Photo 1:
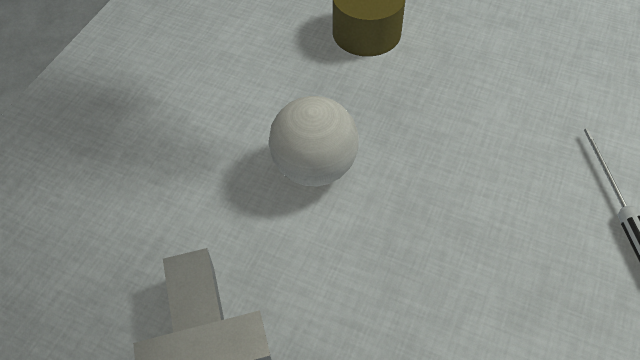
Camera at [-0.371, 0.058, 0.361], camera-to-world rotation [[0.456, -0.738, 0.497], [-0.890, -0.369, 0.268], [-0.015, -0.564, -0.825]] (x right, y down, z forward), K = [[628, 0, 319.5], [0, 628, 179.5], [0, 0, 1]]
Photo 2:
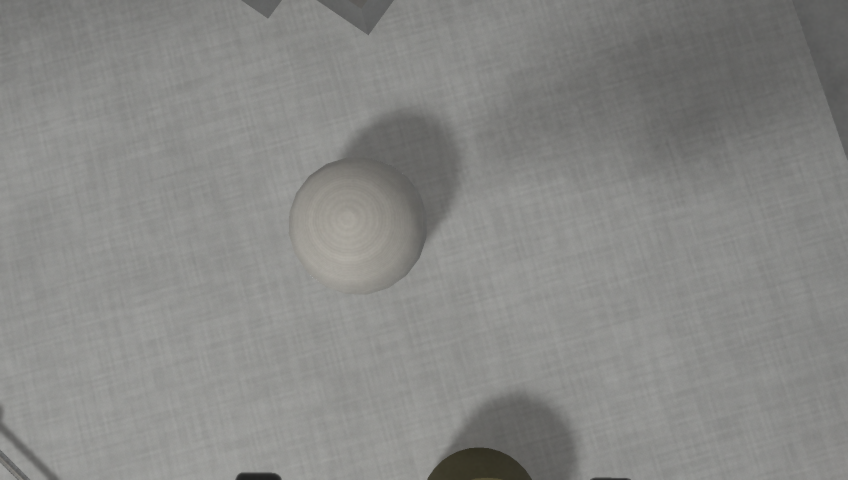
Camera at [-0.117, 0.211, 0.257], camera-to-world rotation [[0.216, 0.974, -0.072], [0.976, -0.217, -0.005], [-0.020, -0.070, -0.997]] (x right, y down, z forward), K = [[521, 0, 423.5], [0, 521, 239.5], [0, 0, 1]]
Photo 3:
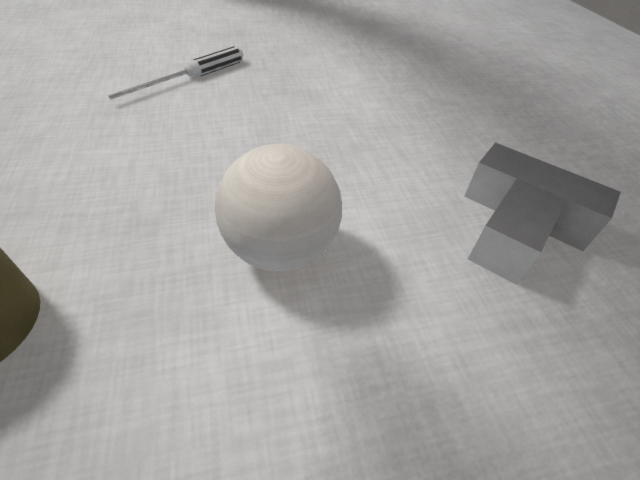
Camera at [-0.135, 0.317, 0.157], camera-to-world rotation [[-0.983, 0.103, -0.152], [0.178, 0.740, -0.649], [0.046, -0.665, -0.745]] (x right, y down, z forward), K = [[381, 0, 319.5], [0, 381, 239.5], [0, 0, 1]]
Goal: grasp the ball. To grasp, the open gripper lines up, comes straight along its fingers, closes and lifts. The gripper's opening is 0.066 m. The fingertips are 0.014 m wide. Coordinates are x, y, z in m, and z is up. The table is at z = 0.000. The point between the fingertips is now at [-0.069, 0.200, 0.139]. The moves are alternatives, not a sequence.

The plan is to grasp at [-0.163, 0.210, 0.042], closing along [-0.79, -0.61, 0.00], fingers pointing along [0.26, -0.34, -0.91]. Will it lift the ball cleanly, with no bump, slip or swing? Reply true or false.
false

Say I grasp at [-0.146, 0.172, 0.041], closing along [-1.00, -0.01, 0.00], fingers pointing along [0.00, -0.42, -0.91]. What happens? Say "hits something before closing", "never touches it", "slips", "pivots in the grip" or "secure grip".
secure grip

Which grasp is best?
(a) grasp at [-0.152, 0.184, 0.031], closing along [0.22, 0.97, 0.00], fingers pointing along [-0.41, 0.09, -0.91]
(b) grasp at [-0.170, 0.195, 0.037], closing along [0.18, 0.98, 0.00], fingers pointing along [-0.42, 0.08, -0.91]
(a)

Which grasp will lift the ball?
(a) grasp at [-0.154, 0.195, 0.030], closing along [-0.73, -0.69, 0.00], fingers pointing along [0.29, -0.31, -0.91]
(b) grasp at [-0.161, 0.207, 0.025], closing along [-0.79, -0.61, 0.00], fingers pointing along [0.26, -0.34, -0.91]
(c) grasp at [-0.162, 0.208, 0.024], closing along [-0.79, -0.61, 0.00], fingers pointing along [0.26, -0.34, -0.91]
(a)

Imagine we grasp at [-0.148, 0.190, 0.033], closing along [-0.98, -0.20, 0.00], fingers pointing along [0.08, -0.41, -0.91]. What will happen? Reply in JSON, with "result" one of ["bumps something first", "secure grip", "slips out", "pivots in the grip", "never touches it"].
{"result": "secure grip"}
